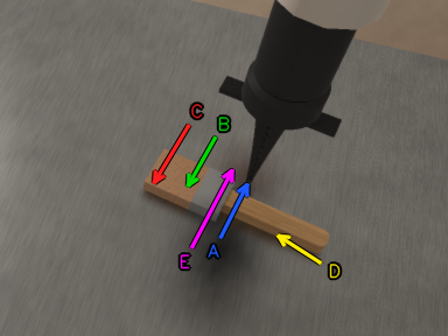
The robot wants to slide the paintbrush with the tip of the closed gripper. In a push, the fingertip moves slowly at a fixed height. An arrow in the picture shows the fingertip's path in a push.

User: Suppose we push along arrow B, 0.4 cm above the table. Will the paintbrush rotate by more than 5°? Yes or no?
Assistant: Yes
